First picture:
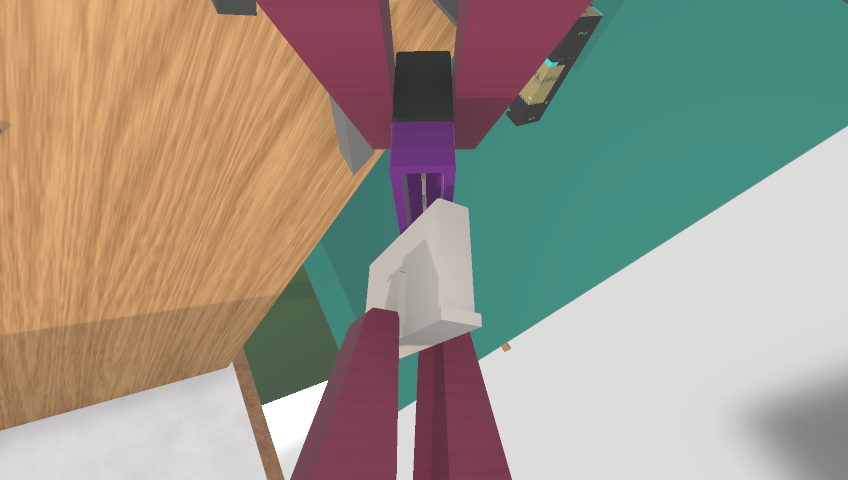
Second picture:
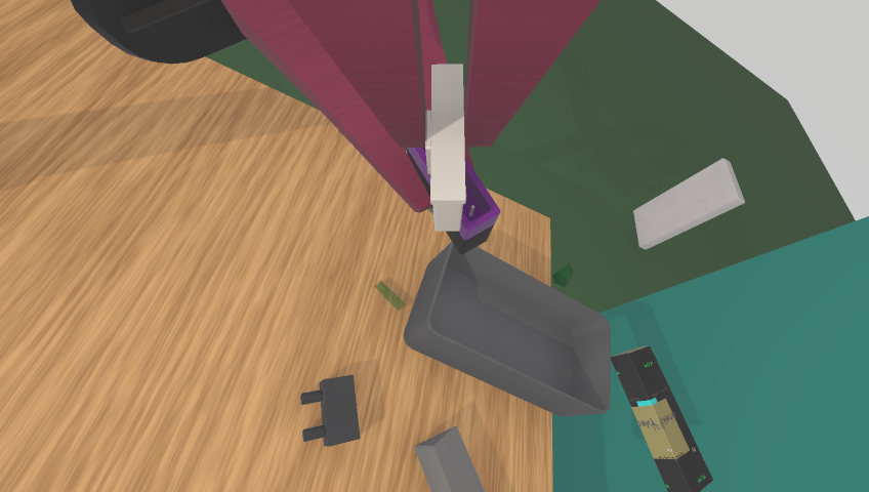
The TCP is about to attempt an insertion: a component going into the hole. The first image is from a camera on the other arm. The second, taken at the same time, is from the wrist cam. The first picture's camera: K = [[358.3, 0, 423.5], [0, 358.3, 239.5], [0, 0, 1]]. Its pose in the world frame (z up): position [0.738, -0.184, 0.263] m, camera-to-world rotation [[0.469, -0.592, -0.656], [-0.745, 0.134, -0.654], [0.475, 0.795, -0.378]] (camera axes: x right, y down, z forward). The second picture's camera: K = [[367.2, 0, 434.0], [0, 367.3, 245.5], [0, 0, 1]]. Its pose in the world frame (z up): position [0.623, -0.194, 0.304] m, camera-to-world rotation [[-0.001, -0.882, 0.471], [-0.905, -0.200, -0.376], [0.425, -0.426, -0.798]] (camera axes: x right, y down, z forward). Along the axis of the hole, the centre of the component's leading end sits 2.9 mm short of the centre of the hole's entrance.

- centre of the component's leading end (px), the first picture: (412, 240)
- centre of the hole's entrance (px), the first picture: (424, 222)
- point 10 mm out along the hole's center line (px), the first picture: (424, 266)
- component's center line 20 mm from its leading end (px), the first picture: (409, 334)
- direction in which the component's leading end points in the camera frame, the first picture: [0.01, -0.87, 0.49]
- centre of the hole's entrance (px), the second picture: (450, 168)
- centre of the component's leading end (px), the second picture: (447, 175)
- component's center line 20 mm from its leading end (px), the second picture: (447, 133)
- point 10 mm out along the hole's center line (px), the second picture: (451, 150)
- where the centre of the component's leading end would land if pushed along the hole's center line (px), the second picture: (446, 180)
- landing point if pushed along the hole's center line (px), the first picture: (412, 228)
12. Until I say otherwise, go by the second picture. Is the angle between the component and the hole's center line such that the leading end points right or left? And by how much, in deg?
right, 1°
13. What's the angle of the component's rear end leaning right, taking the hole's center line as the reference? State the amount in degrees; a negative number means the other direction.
-1
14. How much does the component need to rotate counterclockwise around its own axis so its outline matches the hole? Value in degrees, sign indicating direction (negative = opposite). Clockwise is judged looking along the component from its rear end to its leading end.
30
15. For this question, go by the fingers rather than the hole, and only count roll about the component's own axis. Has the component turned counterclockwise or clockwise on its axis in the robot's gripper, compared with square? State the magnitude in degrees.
0°
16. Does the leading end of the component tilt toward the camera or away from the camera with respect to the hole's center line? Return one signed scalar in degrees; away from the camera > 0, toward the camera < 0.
-2
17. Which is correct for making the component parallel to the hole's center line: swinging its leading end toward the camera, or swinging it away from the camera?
away
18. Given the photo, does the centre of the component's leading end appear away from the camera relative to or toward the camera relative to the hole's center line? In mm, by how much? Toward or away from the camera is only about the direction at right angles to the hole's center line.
toward, 3.6 mm
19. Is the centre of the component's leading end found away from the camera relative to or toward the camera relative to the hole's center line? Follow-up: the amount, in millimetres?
toward, 3.6 mm
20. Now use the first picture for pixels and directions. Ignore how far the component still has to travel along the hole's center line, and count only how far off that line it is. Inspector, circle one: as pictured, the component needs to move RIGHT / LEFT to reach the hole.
Right
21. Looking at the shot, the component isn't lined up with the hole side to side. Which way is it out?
Left
